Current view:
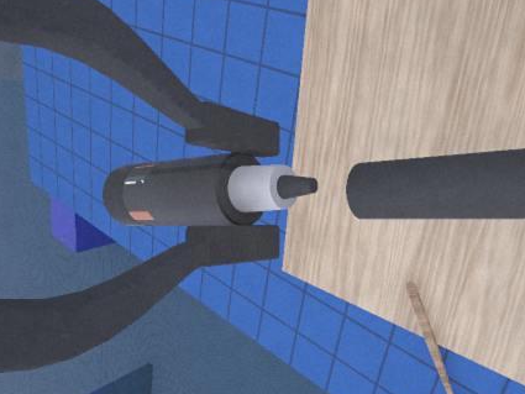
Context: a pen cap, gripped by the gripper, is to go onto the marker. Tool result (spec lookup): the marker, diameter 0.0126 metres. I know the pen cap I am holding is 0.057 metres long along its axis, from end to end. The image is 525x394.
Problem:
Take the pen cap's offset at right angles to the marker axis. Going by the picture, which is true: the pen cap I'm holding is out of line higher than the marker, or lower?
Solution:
lower

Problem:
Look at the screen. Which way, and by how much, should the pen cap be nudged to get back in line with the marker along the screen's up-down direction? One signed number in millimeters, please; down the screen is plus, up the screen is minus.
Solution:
-2 mm

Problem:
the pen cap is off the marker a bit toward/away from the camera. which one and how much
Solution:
away, 21 mm

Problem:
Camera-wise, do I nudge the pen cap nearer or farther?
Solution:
nearer
